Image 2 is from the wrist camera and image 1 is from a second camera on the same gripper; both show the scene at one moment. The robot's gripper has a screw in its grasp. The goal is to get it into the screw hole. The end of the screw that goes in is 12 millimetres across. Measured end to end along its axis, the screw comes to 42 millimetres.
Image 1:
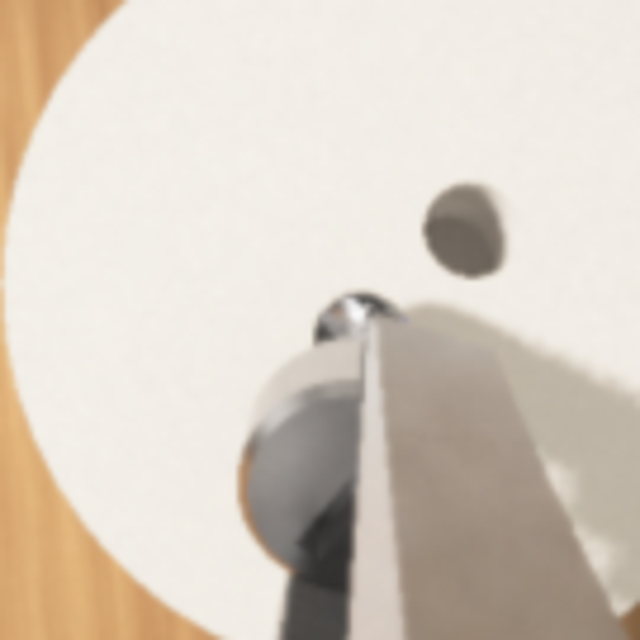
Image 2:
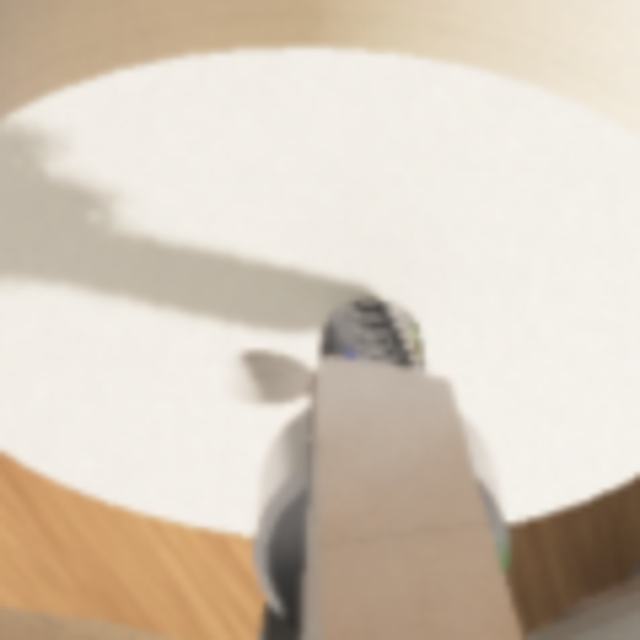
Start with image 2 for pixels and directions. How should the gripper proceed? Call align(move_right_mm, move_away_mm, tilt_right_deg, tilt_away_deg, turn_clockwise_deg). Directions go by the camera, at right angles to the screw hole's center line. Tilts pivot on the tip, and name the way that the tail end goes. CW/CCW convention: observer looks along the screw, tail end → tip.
align(-12.3, 15.9, -1, 29, 0)
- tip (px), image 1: [361, 333]
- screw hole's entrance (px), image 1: [472, 230]
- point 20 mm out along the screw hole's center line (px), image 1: [499, 194]
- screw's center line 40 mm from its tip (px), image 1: [355, 485]
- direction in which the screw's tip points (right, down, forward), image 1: [0.00, -0.37, 0.93]
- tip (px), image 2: [370, 342]
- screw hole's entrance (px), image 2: [263, 378]
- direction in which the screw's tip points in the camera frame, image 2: [-0.04, -0.44, 0.90]
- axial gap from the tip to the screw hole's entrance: 4.5 mm
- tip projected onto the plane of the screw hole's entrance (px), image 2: [371, 309]
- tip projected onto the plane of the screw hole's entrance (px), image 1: [359, 338]
